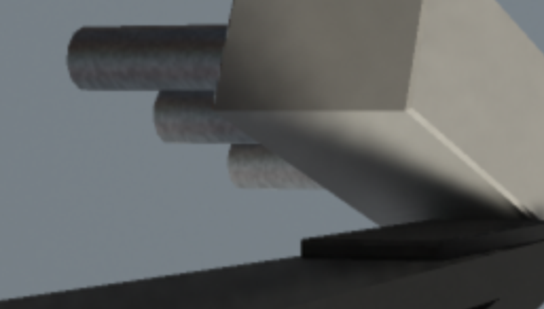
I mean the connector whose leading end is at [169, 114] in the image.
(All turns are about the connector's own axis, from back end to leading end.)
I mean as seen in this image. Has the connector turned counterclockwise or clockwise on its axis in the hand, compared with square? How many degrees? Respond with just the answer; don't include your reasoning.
20° clockwise

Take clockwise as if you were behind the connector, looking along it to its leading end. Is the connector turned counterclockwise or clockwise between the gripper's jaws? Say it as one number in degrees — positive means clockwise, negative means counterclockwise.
20

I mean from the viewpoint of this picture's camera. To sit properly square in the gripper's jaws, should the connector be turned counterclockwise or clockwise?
counterclockwise

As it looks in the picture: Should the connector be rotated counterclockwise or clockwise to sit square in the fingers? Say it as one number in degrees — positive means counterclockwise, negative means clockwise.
20
